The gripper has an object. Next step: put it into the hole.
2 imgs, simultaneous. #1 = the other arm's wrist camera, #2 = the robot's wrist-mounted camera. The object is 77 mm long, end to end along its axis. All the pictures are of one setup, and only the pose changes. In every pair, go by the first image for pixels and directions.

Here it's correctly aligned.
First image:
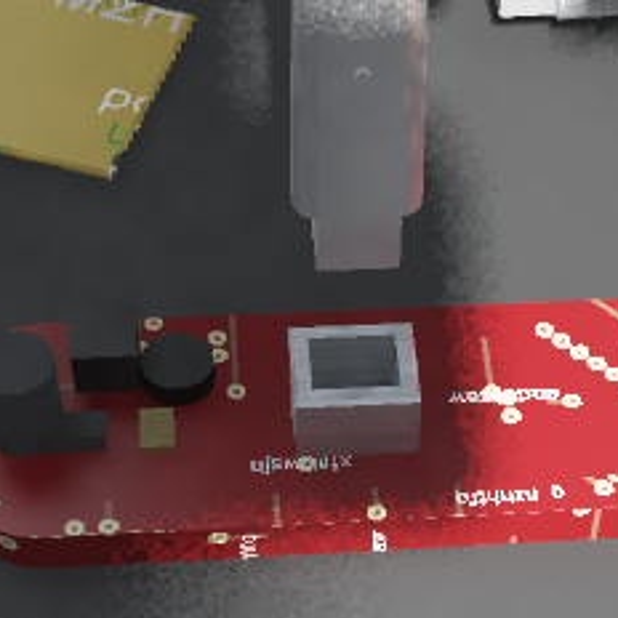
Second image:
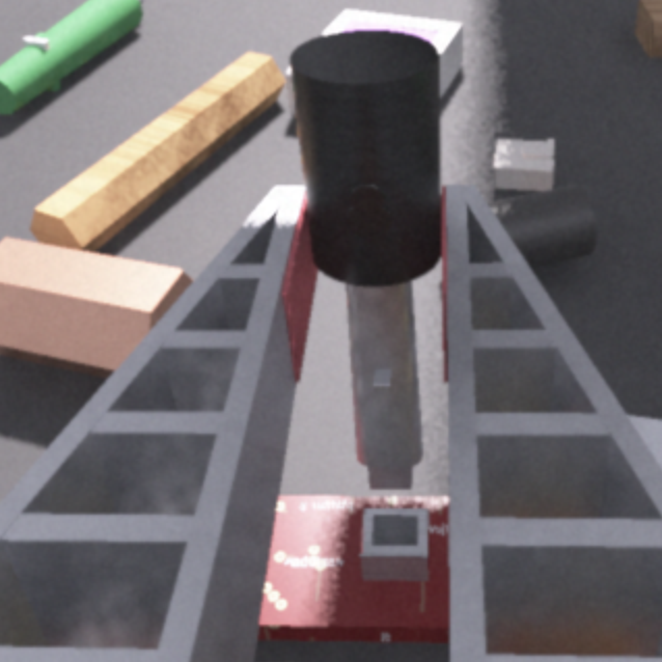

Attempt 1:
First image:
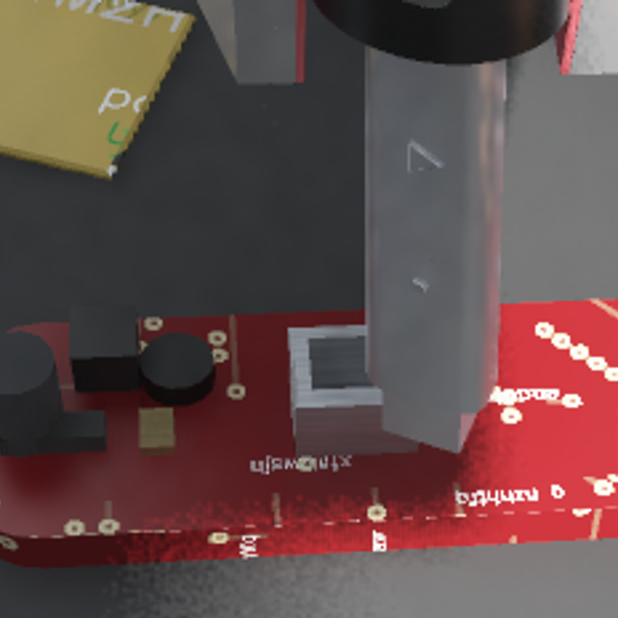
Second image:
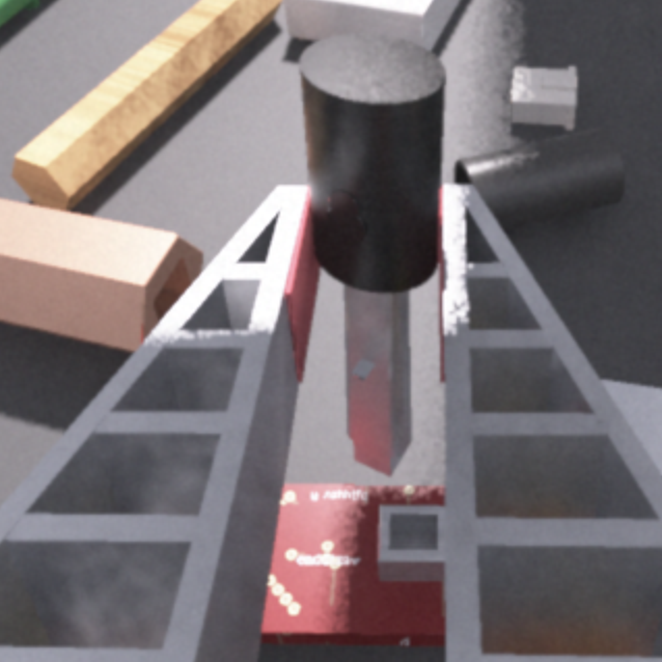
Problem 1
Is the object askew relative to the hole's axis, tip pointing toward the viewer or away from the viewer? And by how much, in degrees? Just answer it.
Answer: 4 degrees away
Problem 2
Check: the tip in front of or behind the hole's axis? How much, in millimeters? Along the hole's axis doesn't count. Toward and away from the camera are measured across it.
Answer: 10.1 mm in front
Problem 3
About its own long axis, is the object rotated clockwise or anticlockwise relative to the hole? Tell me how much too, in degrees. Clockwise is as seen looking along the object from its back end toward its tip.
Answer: 26 degrees clockwise
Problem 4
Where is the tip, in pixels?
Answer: [431, 420]
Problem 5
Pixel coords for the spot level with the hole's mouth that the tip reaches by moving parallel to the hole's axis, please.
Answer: [429, 452]
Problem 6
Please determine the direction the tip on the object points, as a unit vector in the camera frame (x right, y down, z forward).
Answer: [-0.01, 0.48, 0.88]

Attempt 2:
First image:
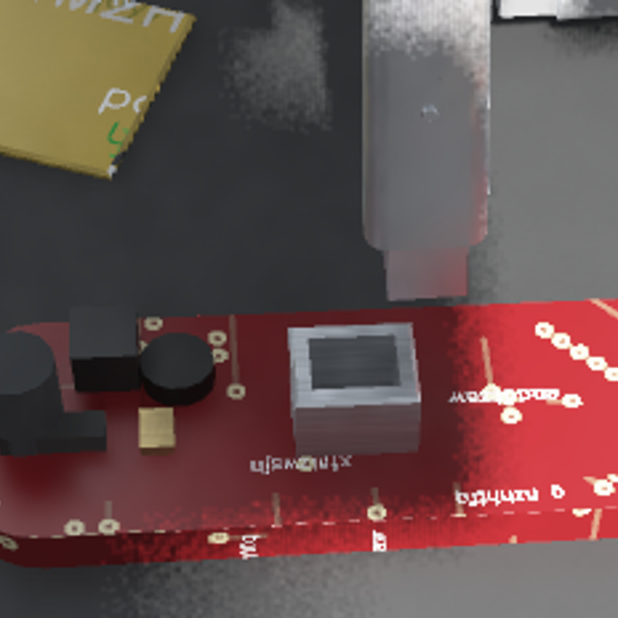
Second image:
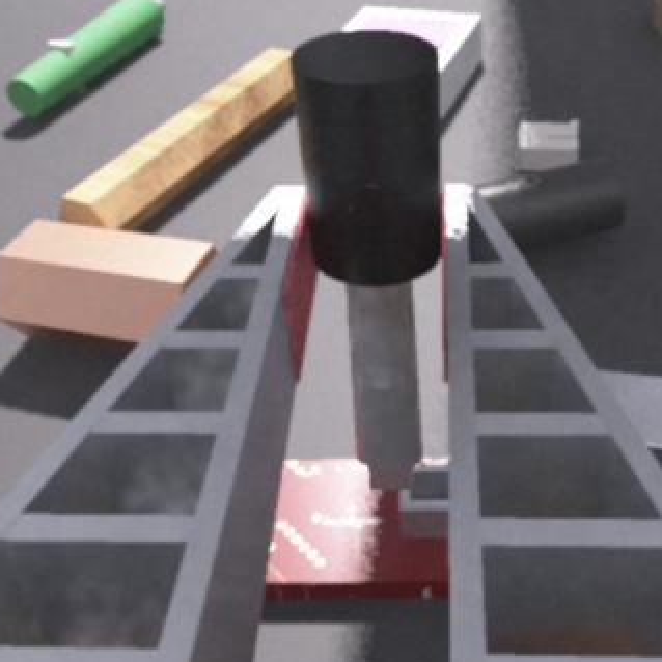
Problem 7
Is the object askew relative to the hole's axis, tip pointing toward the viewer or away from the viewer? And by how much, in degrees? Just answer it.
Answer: 2 degrees toward
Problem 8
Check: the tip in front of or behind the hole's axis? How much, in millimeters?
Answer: 4.3 mm behind
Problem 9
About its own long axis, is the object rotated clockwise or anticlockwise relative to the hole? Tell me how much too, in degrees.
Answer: 0 degrees
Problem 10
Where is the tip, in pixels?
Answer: [424, 278]
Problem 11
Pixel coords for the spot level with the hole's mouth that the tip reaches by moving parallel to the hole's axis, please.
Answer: [421, 329]
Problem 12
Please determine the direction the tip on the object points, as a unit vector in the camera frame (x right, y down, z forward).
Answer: [-0.01, 0.56, 0.83]

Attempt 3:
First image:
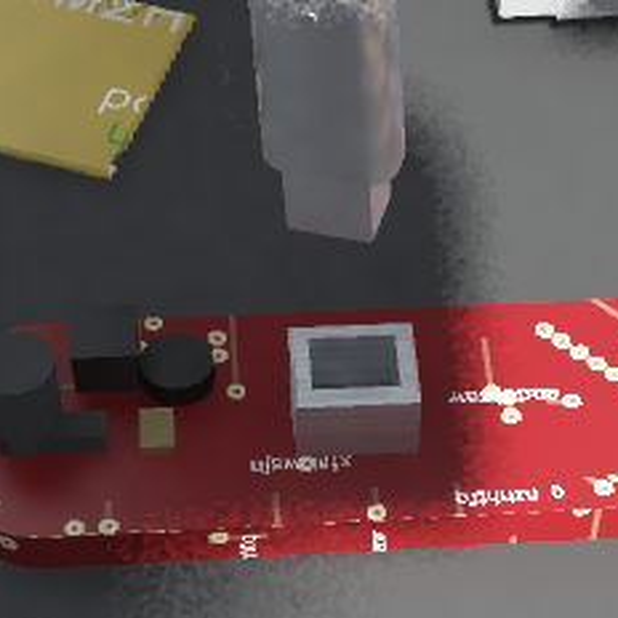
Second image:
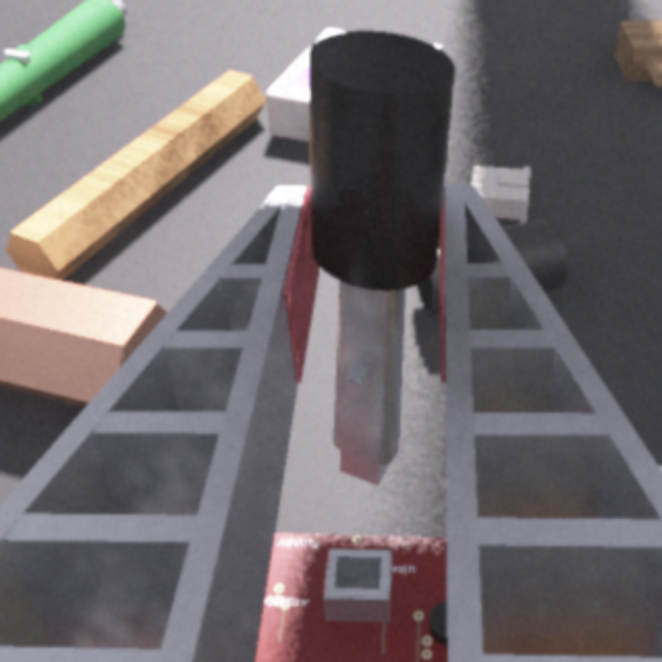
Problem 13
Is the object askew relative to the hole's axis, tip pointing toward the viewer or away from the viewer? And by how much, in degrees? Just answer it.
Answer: 1 degree toward
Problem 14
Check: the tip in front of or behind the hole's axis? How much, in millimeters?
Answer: 4.9 mm in front
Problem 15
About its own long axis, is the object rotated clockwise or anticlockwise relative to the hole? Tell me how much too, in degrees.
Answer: 20 degrees clockwise
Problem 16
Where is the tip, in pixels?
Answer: [339, 214]
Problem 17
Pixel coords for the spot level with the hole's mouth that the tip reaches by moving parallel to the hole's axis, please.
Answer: [338, 403]
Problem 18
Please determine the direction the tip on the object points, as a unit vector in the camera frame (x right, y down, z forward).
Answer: [0.02, 0.55, 0.83]

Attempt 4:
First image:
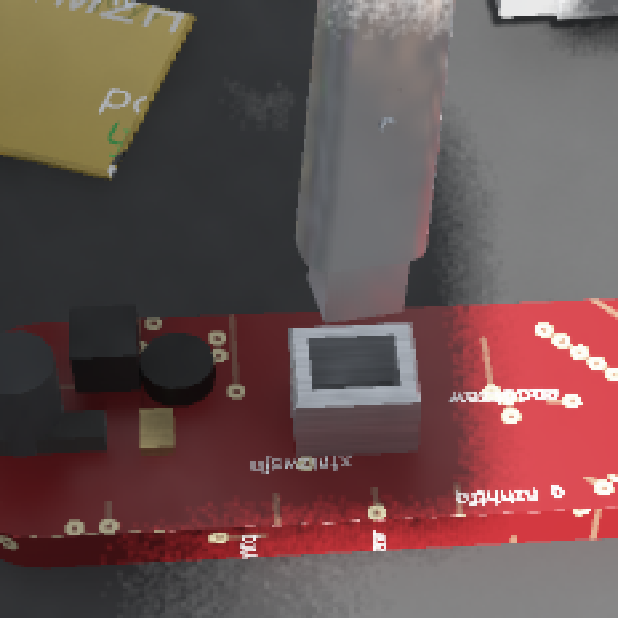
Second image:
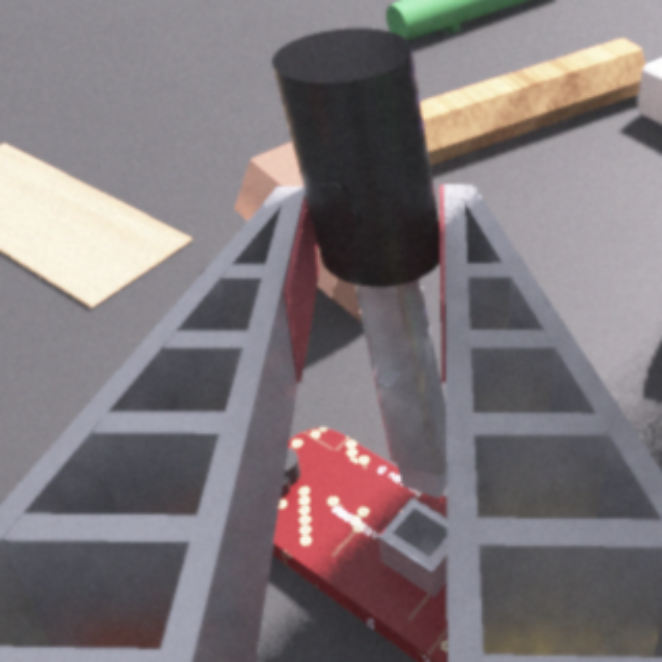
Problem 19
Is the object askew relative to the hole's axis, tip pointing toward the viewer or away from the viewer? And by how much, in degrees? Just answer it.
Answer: 2 degrees toward
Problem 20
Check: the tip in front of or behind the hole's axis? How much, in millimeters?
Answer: 2.5 mm in front
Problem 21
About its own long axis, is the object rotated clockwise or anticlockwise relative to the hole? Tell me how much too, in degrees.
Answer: 11 degrees anticlockwise
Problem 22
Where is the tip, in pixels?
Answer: [355, 297]
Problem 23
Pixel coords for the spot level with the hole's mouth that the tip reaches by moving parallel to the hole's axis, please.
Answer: [353, 382]
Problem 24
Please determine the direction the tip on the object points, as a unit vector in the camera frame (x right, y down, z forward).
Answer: [-0.11, 0.57, 0.82]
